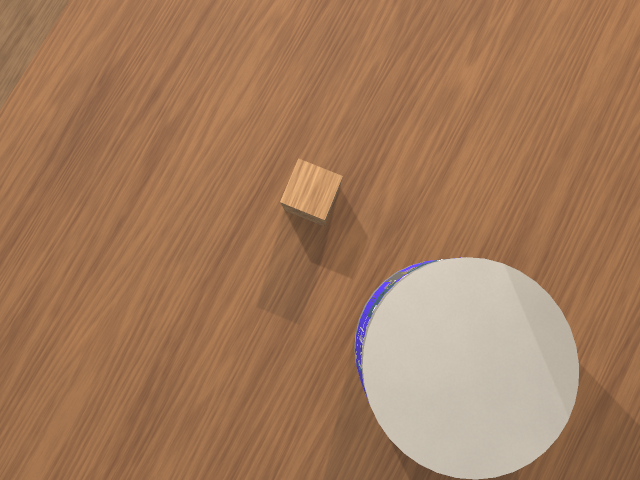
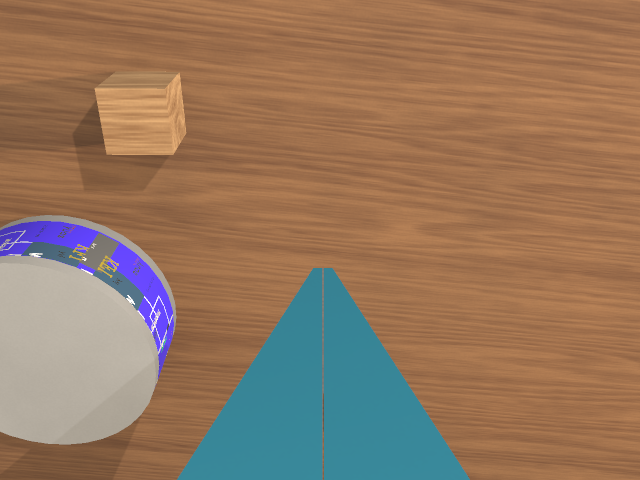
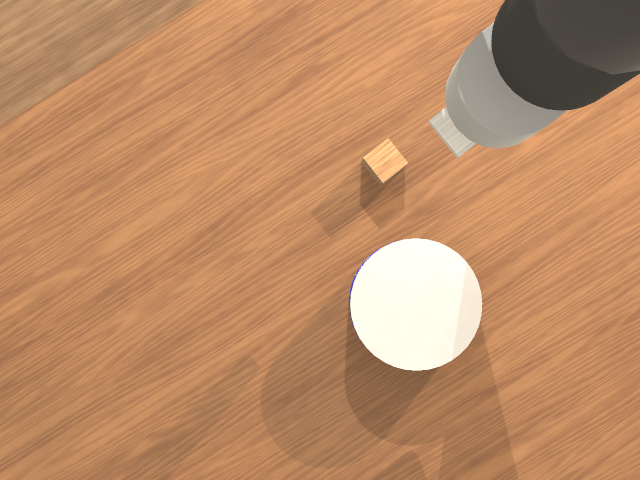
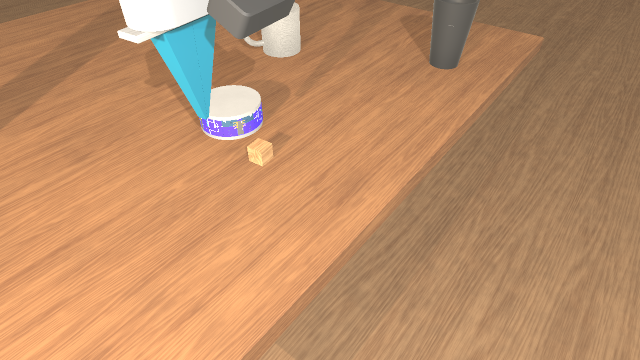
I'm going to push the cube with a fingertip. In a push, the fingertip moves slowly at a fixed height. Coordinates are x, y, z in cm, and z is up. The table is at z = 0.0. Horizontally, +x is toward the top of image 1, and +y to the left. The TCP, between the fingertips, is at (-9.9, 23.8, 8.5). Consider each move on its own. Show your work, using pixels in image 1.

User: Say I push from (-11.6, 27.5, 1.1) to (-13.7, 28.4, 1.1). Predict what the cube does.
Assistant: Center of mass: (311, 194)
Path: (315, 131) to (297, 175)
Looking along the push, its line passes 1.0 cm right of the center of mass.
Pushing on the right turns it counterclockwise.
Answer: It slides, and turns counterclockwise by about 15° (seen from above).

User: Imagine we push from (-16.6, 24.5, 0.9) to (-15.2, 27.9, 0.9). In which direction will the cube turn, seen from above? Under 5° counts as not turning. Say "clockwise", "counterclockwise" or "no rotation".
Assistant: Center of mass: (311, 194)
Path: (379, 235) to (308, 206)
Looking along the push, its line passes 0.6 cm left of the center of mass.
Pushing on the left turns it clockwise.
Answer: clockwise

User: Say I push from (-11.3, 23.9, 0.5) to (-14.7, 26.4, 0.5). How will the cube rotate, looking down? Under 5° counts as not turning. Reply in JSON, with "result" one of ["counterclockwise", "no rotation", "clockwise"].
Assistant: Center of mass: (311, 194)
Path: (389, 129) to (339, 197)
Looking along the push, its line passes 1.1 cm left of the center of mass.
Pushing on the left turns it clockwise.
Answer: {"result": "clockwise"}

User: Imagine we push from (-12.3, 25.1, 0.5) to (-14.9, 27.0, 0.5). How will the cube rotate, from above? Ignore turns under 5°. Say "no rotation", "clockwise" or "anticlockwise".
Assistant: Center of mass: (311, 194)
Path: (365, 149) to (326, 201)
Looking along the push, its line passes 0.7 cm left of the center of mass.
Pushing on the left turns it clockwise.
Answer: clockwise

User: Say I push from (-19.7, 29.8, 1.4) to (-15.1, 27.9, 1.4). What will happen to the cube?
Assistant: Center of mass: (311, 194)
Path: (265, 303) to (306, 203)
The line of the push goes through the center of mass.
That leaves almost no lever to turn it.
Answer: It slides along with almost no turn.
